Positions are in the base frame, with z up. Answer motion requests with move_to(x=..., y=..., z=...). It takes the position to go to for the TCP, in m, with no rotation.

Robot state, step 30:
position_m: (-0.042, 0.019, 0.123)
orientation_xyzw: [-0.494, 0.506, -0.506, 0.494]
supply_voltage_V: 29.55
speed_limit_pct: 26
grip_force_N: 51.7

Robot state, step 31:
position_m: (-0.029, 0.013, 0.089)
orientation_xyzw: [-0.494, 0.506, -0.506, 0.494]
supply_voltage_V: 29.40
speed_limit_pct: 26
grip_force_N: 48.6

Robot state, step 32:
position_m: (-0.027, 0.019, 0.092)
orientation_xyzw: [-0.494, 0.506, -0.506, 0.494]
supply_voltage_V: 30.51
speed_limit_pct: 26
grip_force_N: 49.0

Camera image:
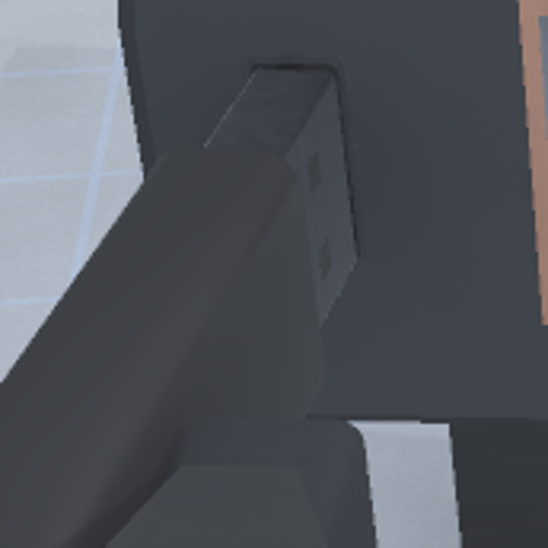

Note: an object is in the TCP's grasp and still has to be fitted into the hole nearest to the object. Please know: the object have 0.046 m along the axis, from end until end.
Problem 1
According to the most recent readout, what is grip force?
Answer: 49.0 N
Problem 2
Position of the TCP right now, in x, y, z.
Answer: (-0.027, 0.019, 0.092)
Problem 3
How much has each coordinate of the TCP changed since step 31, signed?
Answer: (0.002, 0.006, 0.003)
